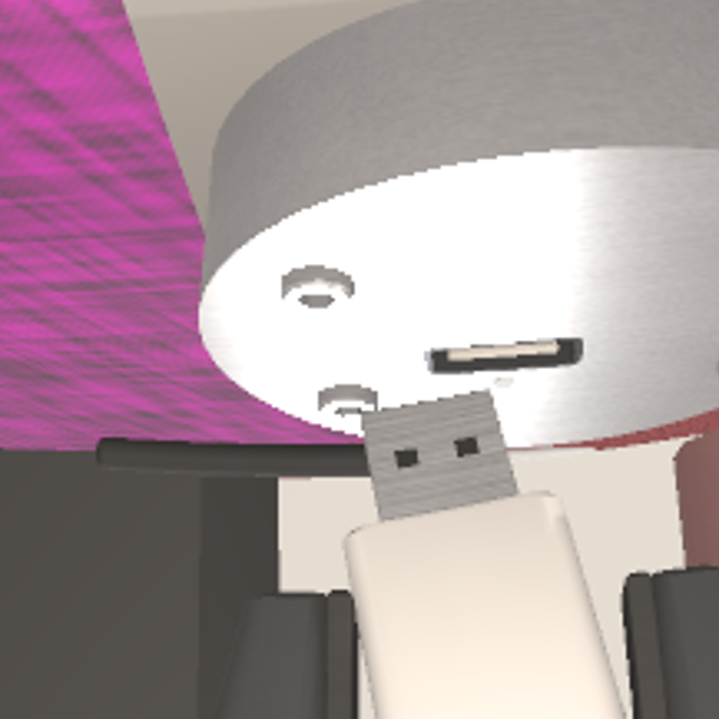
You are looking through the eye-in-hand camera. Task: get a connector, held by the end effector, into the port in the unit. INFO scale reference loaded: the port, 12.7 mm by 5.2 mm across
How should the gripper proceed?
Tilt the connector's tail end 9° left and 3° to the far side, pivoting on its tip. Move the connector 7.2 mm right and 5.9 mm to the near side. Then guide it straight in.
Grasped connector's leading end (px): (426,409)
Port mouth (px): (504,357)
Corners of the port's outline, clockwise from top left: (430,350), (576,339), (575,362), (433,373)
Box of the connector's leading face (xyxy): [358, 386, 491, 430]
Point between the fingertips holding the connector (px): (489,595)
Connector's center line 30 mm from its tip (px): (496,706)
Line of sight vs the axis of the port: 66°
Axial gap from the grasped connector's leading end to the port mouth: 2.4 mm
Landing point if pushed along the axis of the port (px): (425,386)
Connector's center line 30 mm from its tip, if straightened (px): (436,717)
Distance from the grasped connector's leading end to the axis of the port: 9.3 mm
